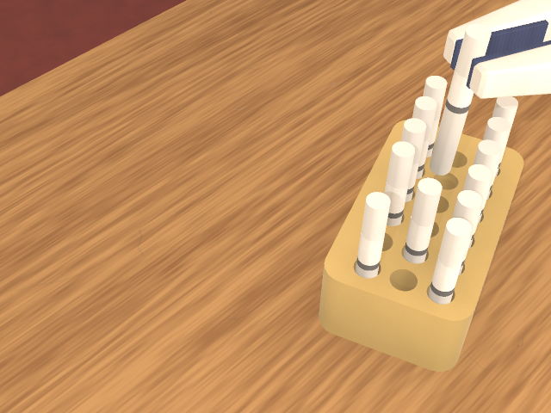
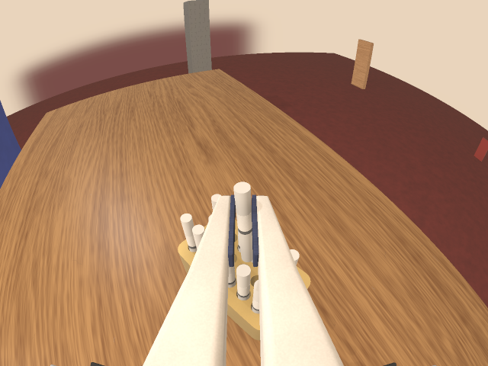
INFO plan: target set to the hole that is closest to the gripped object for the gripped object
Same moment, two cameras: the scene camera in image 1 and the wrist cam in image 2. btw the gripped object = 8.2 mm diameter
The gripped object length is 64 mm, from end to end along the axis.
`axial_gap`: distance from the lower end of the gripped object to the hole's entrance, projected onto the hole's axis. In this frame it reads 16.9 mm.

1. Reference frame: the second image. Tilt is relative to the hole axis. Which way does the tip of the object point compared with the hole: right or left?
Right
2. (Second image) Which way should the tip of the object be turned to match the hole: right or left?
Left
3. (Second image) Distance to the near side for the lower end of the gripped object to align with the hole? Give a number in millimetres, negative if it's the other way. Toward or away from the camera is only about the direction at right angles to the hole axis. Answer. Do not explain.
0
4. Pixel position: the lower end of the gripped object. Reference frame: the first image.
[439, 168]
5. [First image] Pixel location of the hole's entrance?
[436, 203]
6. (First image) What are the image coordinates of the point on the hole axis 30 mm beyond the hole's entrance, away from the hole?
[449, 147]
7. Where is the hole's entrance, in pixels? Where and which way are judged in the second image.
[243, 269]
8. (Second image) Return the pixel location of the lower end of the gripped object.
[247, 257]
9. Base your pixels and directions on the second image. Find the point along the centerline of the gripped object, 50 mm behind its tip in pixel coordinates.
[243, 207]
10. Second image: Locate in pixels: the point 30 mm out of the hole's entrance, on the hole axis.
[243, 247]
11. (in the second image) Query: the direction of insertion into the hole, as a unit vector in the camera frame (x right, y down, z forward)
[0.00, 0.75, 0.66]
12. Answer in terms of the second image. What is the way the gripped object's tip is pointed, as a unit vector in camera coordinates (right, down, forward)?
[0.05, 0.75, 0.66]
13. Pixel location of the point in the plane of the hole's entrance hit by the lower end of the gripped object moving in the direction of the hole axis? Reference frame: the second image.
[247, 269]
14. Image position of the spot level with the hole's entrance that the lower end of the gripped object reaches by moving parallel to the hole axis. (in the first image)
[432, 199]
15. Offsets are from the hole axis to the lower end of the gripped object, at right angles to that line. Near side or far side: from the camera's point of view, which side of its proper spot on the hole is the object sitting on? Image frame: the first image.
Far side
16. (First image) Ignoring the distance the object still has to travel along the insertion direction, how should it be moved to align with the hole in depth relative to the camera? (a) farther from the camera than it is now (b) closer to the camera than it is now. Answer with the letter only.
b
